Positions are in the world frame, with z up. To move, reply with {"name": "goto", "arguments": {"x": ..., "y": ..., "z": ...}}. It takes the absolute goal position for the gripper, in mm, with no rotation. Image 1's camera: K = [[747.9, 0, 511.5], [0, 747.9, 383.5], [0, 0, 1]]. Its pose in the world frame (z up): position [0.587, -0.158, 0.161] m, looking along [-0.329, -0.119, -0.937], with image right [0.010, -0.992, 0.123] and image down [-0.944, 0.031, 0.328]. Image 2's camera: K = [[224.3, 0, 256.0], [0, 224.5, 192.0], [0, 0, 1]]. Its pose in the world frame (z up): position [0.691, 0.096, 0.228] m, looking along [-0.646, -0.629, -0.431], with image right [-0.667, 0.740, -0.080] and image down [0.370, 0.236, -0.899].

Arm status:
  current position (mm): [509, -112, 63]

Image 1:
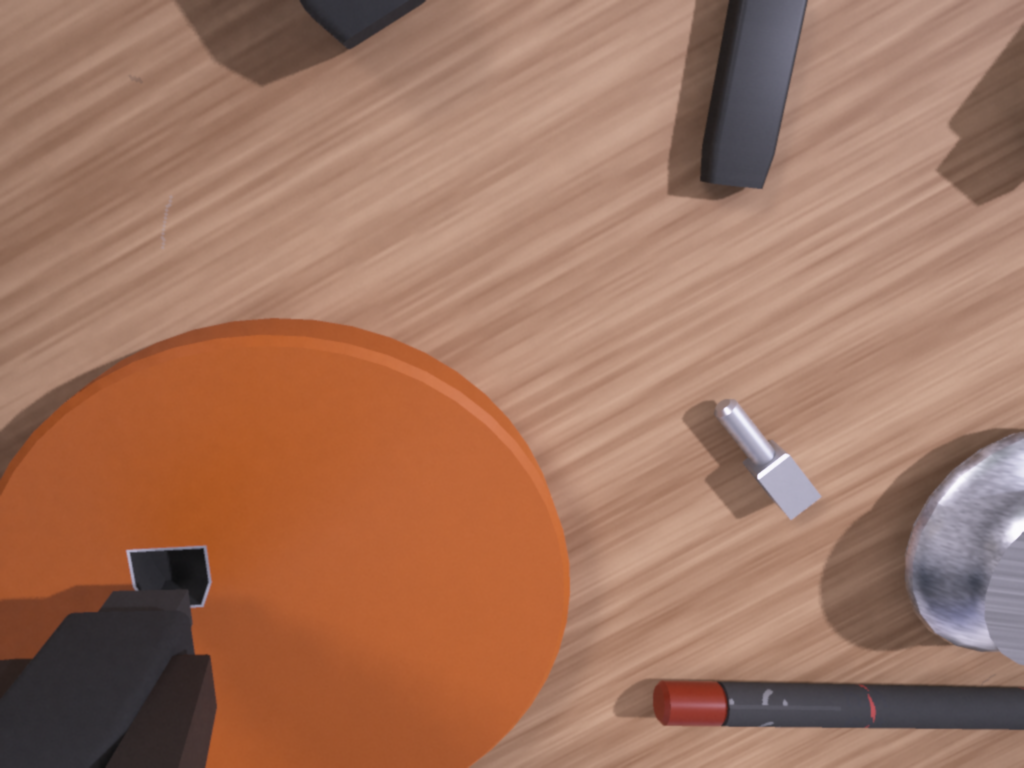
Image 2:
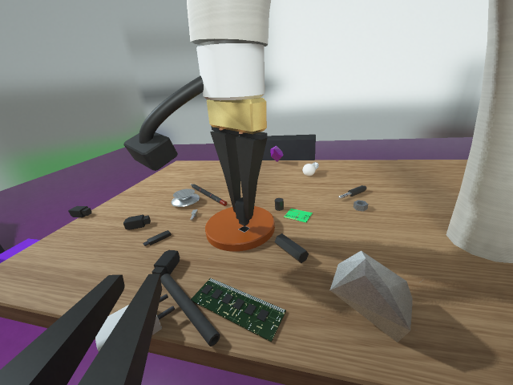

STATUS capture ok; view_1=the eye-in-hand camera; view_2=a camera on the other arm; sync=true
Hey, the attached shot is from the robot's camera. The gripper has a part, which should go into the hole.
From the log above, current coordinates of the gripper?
[509, -112, 63]
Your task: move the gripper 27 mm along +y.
{"name": "goto", "arguments": {"x": 509, "y": -85, "z": 63}}
